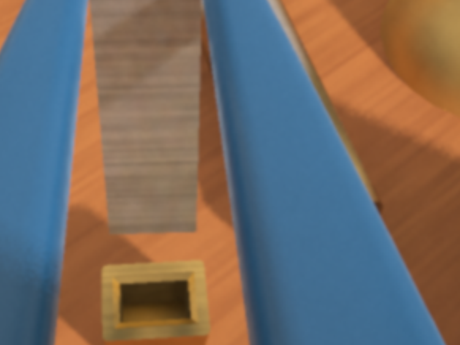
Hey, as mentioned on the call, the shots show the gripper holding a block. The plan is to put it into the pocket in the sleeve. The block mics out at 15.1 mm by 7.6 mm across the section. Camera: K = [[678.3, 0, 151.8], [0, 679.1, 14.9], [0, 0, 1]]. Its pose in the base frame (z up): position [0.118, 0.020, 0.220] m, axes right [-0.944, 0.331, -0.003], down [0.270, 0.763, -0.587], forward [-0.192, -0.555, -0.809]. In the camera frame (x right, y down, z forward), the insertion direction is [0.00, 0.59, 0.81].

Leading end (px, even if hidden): (152, 218)
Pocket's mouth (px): (154, 299)
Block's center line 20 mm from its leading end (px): (149, 135)
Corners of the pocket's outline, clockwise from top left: (118, 282), (188, 278), (191, 317), (119, 321)
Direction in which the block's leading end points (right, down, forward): [0.02, 0.84, 0.55]
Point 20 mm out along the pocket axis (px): (154, 274)
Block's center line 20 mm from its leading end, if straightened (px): (152, 173)
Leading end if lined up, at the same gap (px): (154, 243)
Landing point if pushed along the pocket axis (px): (153, 278)
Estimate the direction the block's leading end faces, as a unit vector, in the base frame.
[0.10, 0.34, -0.93]
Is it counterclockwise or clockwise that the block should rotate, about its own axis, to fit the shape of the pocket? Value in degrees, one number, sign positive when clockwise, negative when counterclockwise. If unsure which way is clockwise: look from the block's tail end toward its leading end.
-2
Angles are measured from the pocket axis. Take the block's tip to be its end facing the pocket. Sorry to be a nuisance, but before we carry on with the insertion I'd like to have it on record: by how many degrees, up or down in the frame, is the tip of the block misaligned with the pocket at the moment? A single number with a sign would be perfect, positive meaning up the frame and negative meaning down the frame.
-21°
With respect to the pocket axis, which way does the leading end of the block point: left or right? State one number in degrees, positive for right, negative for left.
+1
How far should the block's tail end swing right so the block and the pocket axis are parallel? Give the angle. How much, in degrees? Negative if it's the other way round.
+1
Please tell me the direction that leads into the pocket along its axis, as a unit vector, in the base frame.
[0.00, 0.00, -1.00]
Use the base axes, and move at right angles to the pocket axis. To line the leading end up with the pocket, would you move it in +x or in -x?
+x
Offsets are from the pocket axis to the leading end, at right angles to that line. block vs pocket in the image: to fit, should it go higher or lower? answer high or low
low
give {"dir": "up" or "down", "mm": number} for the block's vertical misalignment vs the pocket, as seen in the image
{"dir": "up", "mm": 4}
